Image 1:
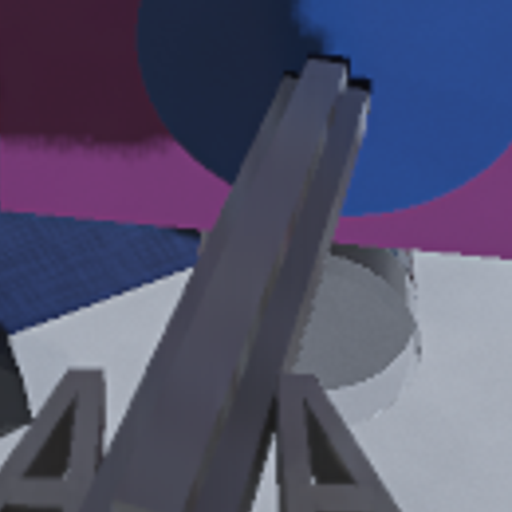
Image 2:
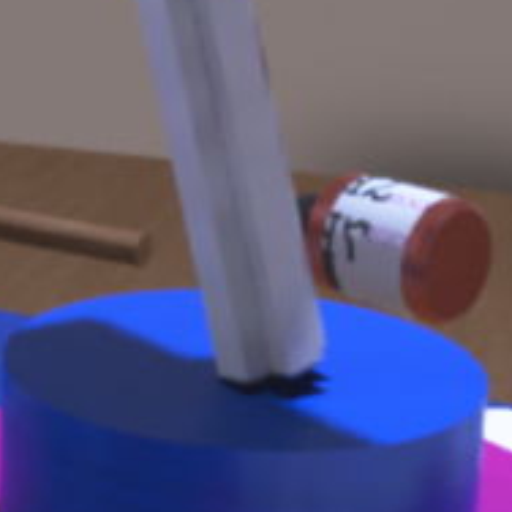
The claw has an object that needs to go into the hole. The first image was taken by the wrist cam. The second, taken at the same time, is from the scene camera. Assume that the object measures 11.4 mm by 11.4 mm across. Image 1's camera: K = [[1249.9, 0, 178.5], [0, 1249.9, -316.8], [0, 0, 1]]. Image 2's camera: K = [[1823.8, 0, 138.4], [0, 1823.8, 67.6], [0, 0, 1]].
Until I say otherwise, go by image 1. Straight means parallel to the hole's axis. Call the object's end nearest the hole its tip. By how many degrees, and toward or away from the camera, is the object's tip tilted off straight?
12 degrees, away from the camera.
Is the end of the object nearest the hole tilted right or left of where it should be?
right
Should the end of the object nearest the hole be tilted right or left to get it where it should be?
left
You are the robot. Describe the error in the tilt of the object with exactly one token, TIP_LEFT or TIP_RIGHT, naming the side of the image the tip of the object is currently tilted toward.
TIP_RIGHT
